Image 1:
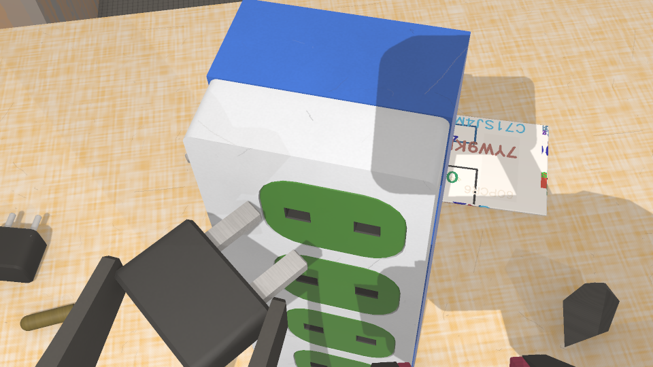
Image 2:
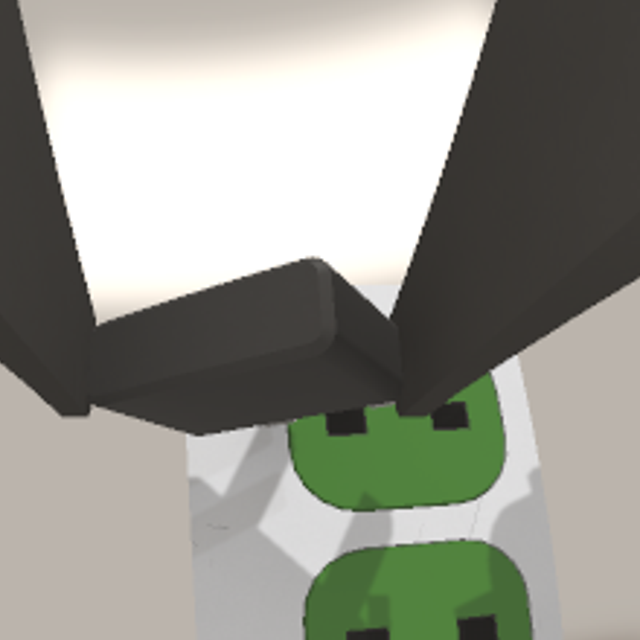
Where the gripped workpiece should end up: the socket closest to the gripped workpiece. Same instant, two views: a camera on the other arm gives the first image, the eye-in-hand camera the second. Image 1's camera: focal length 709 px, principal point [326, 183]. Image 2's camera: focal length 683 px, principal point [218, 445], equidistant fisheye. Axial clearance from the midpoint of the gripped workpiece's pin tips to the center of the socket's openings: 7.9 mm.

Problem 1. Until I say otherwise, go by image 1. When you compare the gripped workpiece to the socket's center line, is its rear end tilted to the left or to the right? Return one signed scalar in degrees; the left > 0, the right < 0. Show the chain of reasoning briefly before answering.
Tip at [278, 233]
30 mm back along its center line: [198, 296]
If it were straight, that would be at [247, 323]
The difference has a component of 56.8 px to the left
At about 3.51 px/mm, that's 56.8 / 3.51 = 16.2 mm
Its rear end leans asin(16.2 / 30) = 33° that way, so its tip points to the right
So: 33

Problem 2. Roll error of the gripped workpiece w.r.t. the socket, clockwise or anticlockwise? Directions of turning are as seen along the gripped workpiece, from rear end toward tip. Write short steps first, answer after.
Across its tip, its midline runs from [249, 202] to [308, 265]
Matched to the socket, that would run from [249, 204] to [308, 264]
So it's rolled about 3° clockwise
So: Clockwise

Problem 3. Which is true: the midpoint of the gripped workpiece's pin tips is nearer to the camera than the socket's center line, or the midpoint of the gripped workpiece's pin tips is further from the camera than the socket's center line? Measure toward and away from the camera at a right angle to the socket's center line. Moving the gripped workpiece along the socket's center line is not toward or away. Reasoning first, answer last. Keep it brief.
Image 1: tip at [278, 233], socket at [331, 222]
Image 2: tip at [333, 405], socket at [399, 418]
Let g be the gap along the axis, d the offset away from image 1's camera, and s the offset to the right in image 1
s ≈ -14.5 mm
In image 1 it looks 8.0 mm out along the axis: 0.87 g + 0.5 d + 0.02 s = 8.0
In image 2 it looks -5.5 mm out along the axis: 0.41 g - 0.79 d + 0.45 s = -5.5
Solving: g = 7.9 mm, d = 2.8 mm
So: Further

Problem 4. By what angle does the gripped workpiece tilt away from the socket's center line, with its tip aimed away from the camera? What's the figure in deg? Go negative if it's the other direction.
-12

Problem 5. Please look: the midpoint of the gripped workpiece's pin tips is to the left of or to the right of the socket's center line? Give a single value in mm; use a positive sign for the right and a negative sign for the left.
-14.5

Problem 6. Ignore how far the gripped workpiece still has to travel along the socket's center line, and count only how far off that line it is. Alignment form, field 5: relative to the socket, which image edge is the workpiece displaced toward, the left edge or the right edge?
Left edge

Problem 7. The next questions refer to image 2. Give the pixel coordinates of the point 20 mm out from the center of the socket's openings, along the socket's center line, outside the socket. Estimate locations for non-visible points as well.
[426, 380]

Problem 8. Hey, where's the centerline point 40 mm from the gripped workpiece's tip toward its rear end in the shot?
[212, 344]

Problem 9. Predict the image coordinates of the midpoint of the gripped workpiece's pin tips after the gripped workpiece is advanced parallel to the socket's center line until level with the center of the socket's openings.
[327, 419]

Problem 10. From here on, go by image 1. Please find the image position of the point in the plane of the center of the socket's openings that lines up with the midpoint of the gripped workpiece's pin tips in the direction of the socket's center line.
[285, 212]

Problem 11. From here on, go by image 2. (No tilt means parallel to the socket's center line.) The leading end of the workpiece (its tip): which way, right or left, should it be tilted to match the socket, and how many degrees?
Left, 34°

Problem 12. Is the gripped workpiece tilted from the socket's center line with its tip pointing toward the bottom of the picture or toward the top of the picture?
Up
